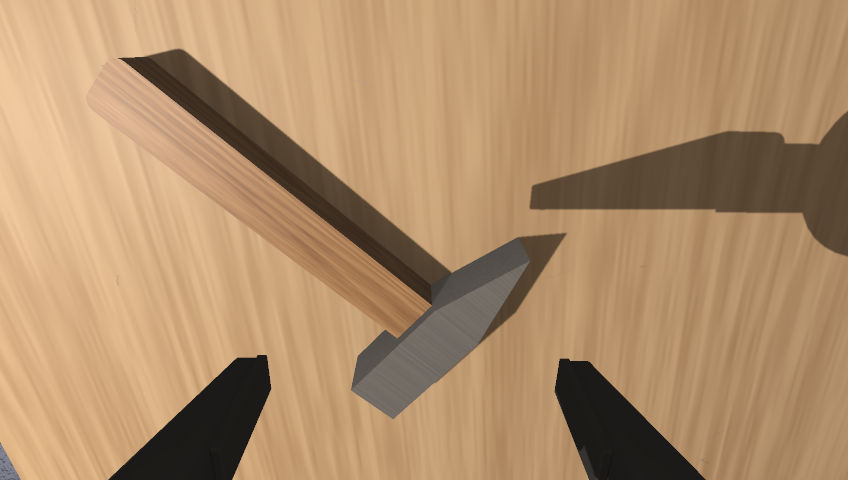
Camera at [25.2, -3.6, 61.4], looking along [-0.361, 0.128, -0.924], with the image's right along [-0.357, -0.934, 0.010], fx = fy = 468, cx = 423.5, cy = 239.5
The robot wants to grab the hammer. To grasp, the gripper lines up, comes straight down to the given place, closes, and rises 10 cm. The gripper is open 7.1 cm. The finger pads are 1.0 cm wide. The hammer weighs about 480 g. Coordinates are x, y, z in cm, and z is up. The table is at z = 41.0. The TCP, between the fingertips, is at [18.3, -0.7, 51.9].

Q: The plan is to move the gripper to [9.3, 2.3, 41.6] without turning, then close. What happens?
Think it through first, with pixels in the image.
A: Open fingertips: [356, 392] and [491, 393]
Their height above the table: 0.6 cm
Way in: clear.
The fingers overlap it by 2.1 cm from their tips.
They only catch its edge, so the first finger pushes it aside.
Answer: A finger catches its edge, and pushes it aside.

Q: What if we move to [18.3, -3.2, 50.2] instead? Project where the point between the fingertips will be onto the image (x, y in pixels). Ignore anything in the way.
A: [496, 305]

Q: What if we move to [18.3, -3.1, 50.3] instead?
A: [496, 308]

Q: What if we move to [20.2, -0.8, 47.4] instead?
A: [394, 237]

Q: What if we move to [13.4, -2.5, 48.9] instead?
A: [515, 410]

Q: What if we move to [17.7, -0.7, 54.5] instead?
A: [423, 479]

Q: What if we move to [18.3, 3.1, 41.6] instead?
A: [337, 254]

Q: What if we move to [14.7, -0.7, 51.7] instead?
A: [460, 463]

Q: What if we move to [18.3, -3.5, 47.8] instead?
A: [495, 264]
